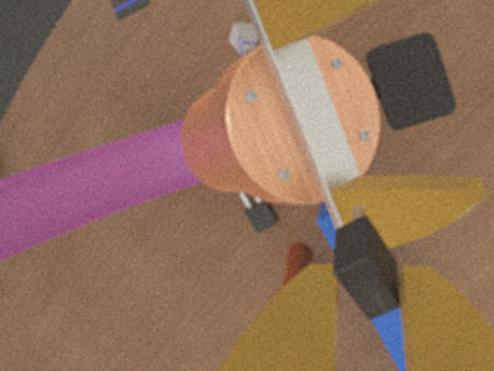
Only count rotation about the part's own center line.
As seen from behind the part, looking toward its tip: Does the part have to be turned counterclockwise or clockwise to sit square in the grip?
Clockwise
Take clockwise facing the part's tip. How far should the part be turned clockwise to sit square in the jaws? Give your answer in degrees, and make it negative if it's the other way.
-31
